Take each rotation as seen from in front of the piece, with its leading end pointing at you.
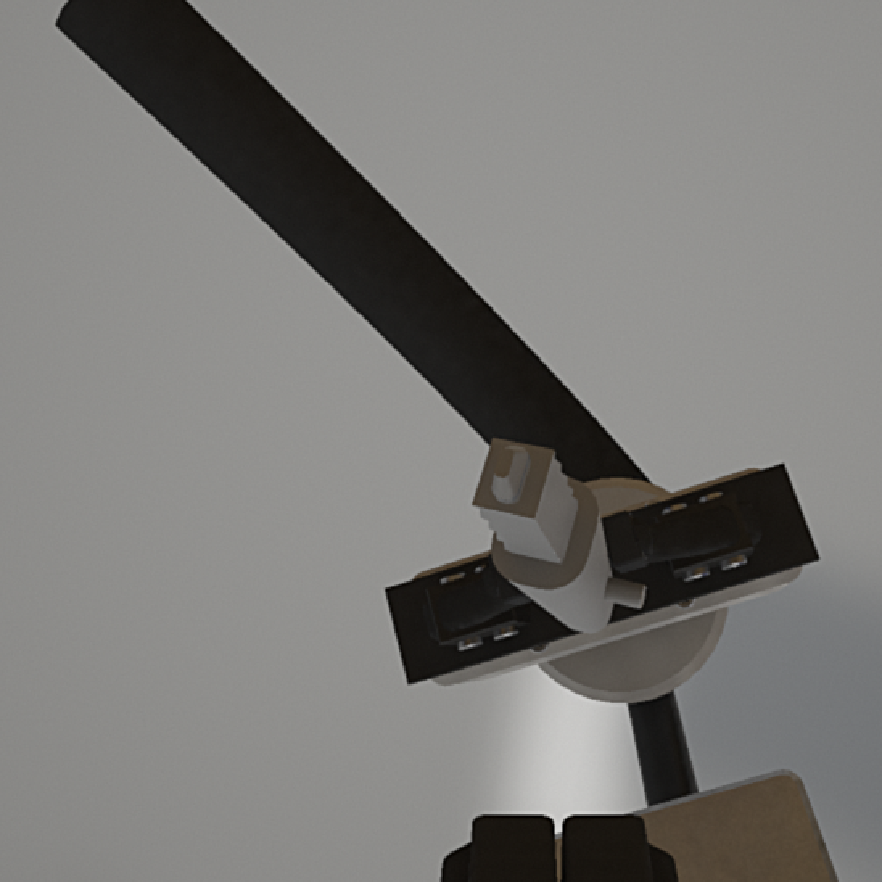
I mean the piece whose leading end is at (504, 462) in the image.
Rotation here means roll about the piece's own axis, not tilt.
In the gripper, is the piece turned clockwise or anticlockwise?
Clockwise
